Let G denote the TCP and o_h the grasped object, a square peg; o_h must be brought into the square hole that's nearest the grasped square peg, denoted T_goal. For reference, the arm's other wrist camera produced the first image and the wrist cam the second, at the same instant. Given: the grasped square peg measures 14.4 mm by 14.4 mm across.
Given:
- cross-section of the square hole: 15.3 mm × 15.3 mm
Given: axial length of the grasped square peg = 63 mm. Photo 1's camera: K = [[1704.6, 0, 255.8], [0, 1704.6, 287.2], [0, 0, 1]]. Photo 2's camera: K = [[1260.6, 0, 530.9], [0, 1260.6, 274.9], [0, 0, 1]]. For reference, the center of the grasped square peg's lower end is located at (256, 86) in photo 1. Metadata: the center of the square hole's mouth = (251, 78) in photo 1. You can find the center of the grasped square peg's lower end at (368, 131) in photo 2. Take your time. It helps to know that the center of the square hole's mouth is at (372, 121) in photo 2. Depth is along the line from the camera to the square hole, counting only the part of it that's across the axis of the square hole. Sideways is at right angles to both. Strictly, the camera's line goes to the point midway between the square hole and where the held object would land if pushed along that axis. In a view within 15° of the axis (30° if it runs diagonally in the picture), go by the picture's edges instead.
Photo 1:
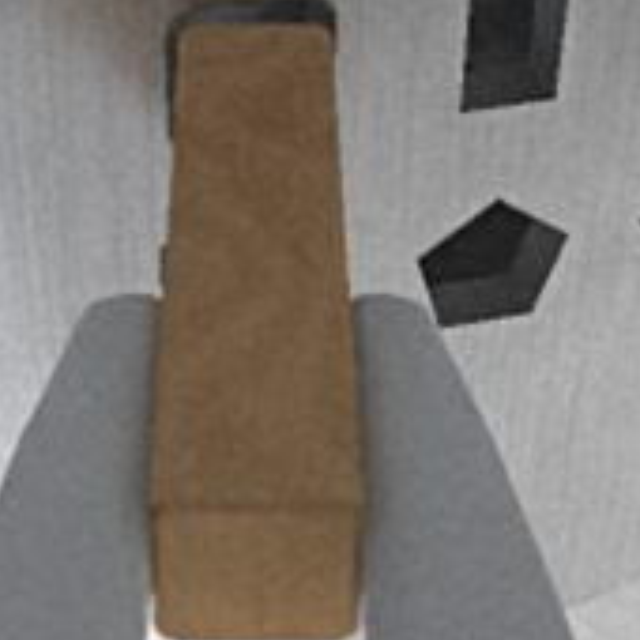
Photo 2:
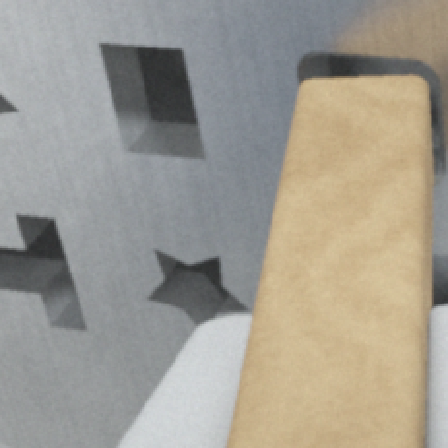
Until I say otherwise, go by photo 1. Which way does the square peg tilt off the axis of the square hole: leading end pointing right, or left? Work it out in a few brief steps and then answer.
Leading end at (256, 86)
50 mm back along its center line: (256, 450)
If it were straight, that would be at (425, 427)
The difference has a component of 160.9 px left
At about 13.6 px/mm, that's 160.9 / 13.6 = 11.8 mm
Its back end leans asin(11.8 / 50) = 14° that way, so its leading end points right
Answer: right
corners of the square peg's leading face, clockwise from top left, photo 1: (186, 27), (325, 27), (322, 143), (190, 143)
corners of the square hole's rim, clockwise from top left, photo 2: (301, 56), (432, 67), (441, 183), (317, 172)
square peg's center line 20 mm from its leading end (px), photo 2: (358, 228)
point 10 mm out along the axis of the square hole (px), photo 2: (345, 167)
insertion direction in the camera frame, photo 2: [0.20, -0.59, 0.78]
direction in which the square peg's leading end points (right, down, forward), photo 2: [-0.05, -0.59, 0.81]
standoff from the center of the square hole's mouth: 1.9 mm
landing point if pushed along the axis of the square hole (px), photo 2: (373, 122)
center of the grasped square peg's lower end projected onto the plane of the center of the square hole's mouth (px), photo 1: (251, 77)
